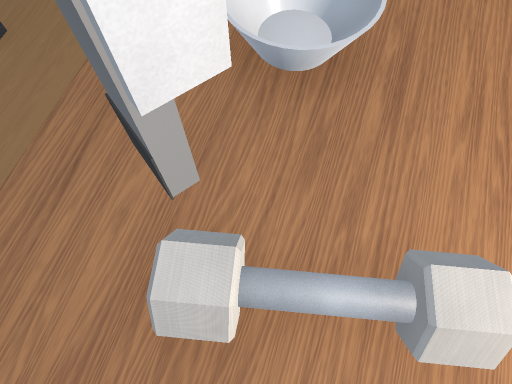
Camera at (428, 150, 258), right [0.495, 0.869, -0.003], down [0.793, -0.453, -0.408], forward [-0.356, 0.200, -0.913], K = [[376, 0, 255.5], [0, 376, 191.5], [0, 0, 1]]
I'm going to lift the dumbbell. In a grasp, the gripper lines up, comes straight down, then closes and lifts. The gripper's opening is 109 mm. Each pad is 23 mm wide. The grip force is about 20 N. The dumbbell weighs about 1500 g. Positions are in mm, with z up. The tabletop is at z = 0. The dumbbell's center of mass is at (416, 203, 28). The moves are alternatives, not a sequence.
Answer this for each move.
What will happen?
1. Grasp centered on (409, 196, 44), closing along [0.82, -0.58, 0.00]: The fingers miss it, and close on air.
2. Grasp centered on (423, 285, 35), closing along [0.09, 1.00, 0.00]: A finger hits the dumbbell on the way in.
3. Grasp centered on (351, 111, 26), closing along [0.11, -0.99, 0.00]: A finger hits the dumbbell on the way in.
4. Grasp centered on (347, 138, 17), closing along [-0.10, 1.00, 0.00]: It slips out as the fingers close.
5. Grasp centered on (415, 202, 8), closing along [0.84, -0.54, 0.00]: It's held firmly, and lifts cleanly.
